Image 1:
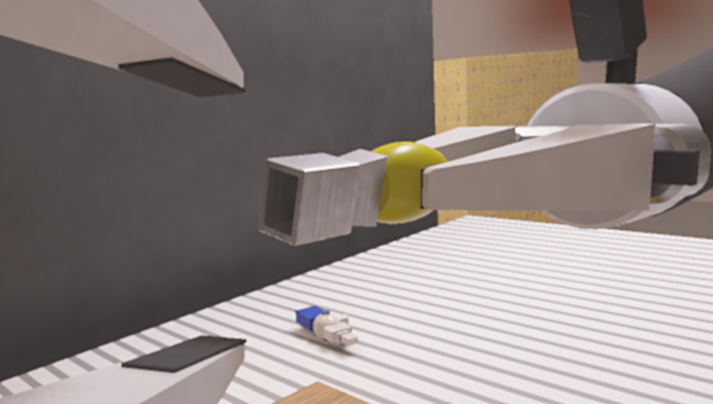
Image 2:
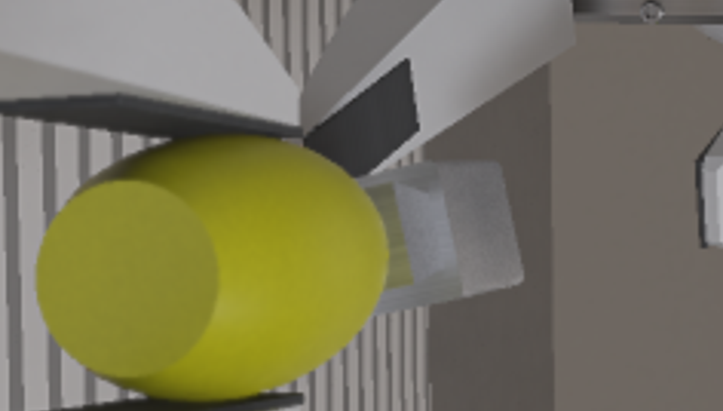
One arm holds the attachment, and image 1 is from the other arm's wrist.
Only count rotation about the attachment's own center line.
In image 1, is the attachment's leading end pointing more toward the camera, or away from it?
toward

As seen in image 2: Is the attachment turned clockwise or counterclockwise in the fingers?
counterclockwise
